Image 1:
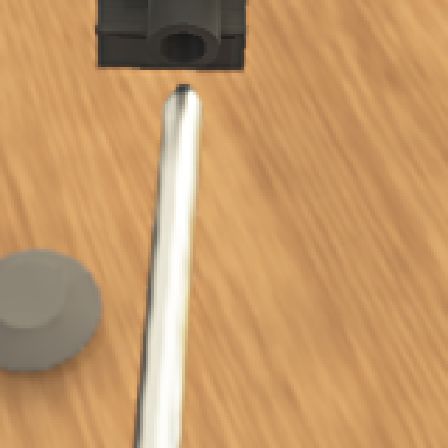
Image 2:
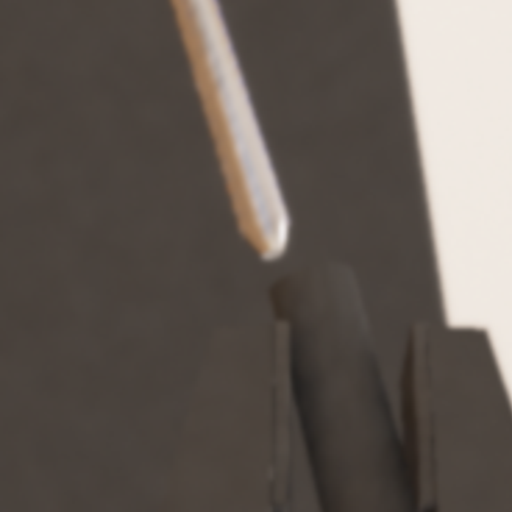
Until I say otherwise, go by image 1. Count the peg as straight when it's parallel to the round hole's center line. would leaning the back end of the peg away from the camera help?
no
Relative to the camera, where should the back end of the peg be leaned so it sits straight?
Toward the camera
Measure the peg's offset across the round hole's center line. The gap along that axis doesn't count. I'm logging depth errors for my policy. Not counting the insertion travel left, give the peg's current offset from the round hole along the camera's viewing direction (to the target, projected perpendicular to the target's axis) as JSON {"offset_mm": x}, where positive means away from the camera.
{"offset_mm": 2.8}
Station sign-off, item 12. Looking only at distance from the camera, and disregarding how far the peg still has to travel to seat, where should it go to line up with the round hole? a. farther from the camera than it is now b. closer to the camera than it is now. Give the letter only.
b
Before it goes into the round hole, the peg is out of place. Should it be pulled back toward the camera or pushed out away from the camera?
Pulled back
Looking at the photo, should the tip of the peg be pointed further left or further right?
It should be pointed further left.
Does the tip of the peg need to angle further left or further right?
Further left
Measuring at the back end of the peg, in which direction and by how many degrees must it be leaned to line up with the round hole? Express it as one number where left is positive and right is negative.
-3.1°
